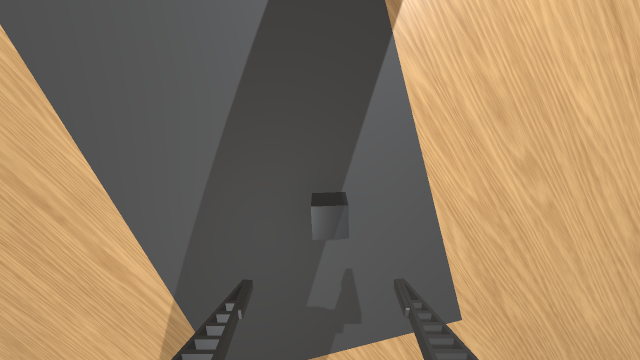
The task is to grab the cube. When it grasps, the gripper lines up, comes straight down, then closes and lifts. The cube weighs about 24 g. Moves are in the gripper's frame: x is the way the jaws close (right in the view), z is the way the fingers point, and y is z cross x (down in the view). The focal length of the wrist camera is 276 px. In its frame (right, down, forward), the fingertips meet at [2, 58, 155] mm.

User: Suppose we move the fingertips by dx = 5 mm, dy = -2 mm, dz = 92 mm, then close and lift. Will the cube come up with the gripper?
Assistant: Yes.

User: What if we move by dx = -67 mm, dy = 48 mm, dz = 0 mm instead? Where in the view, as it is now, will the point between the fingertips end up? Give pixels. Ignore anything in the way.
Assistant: [214, 348]

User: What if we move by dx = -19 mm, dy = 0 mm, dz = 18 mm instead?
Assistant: [293, 264]
